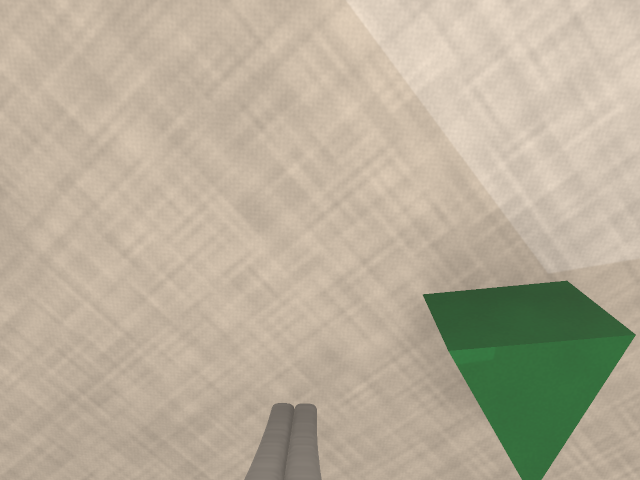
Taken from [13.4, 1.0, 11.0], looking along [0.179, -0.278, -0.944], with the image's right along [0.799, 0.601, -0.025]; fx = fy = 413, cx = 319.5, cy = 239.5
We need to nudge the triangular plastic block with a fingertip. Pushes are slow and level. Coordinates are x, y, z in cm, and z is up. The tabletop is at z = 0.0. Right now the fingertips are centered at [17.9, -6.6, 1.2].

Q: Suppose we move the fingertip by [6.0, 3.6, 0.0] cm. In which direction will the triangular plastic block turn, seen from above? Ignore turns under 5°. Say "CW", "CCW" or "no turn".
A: CCW

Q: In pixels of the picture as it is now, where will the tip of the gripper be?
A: [528, 435]

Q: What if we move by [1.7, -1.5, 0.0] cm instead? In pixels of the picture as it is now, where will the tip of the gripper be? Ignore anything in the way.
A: [309, 470]
